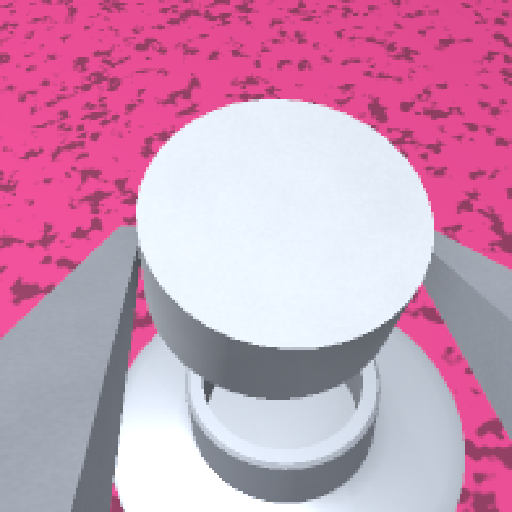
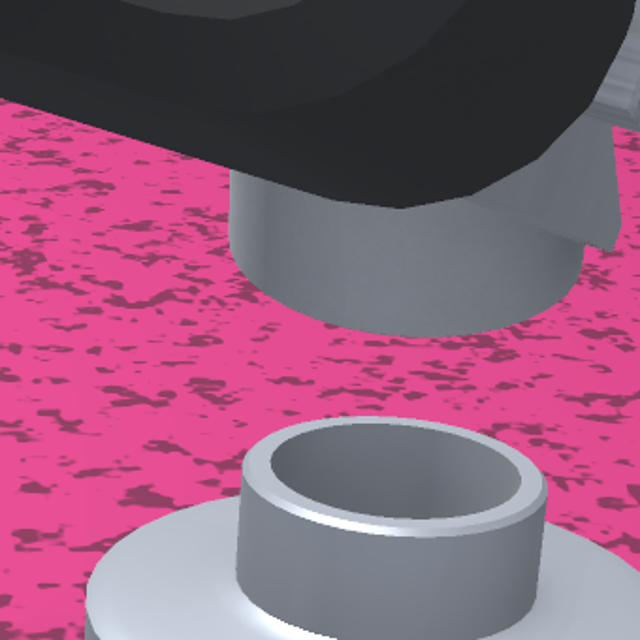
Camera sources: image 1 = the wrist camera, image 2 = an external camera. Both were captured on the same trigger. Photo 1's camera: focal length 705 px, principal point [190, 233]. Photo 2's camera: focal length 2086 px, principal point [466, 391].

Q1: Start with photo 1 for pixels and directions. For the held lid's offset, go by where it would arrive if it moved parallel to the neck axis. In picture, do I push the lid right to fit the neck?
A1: Yes
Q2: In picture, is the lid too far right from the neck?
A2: No
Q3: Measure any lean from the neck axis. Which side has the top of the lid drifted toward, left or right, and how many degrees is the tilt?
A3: Right, 6°
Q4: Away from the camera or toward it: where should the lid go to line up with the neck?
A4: Toward it
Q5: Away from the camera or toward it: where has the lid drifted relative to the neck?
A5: Away from it
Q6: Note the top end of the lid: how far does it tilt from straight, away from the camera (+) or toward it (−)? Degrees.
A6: -12°
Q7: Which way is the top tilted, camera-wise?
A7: Toward the camera.
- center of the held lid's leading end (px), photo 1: [270, 277]
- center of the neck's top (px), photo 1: [281, 375]
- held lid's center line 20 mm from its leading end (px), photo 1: [281, 222]
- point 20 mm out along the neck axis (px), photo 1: [281, 322]
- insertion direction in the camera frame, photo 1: [0.09, 0.69, 0.71]
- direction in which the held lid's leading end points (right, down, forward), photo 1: [0.00, 0.52, 0.85]
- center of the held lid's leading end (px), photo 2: [406, 244]
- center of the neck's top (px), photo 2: [396, 468]
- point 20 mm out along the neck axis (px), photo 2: [407, 337]
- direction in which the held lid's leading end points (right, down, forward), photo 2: [-0.08, 0.83, 0.55]
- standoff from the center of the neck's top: 0.0329 m
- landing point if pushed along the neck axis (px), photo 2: [387, 462]
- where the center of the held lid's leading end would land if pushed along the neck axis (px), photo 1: [271, 370]
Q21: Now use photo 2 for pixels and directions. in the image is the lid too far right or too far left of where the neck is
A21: too far left
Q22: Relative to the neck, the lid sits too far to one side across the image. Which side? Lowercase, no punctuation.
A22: left
